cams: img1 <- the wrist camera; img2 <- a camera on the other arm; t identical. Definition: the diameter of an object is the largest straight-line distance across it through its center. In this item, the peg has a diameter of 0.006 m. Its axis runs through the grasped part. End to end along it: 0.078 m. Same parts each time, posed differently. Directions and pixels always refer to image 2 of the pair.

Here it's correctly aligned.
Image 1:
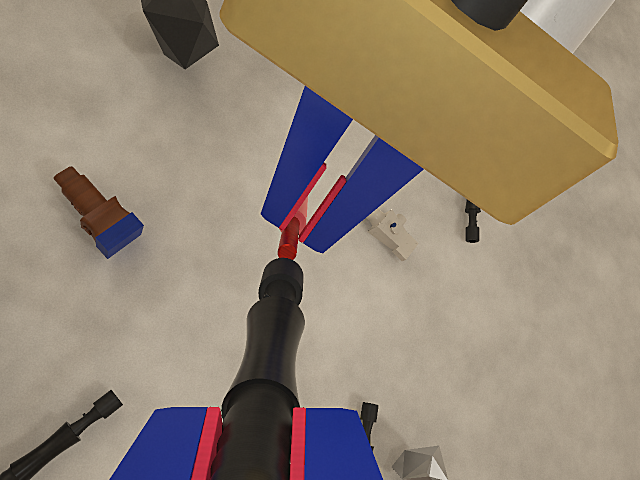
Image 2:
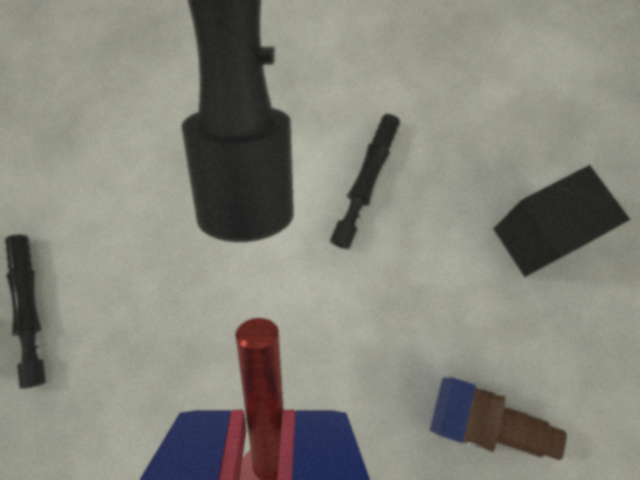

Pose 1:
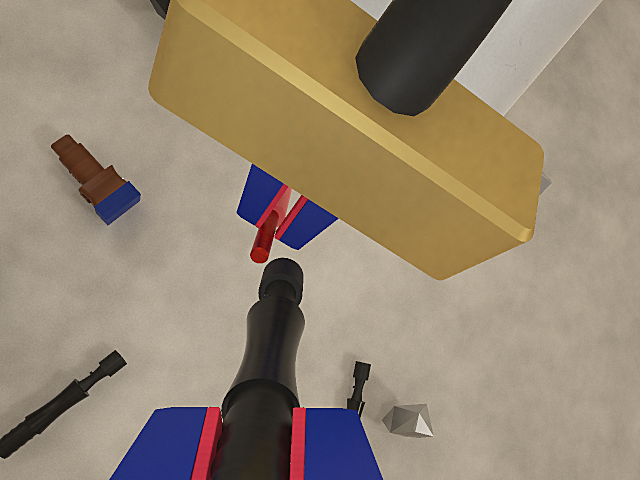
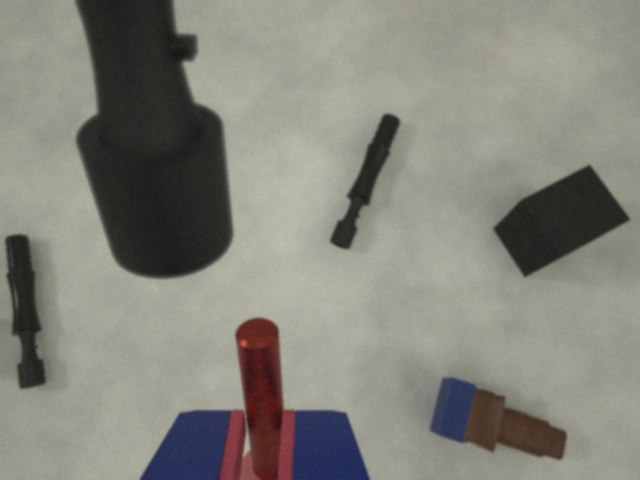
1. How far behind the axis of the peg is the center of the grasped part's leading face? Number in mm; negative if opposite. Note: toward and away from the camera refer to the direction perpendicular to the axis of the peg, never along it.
-8.8
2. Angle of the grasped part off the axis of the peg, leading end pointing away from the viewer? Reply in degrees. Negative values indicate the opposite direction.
8
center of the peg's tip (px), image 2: (256, 330)
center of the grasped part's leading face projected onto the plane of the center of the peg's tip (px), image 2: (203, 391)
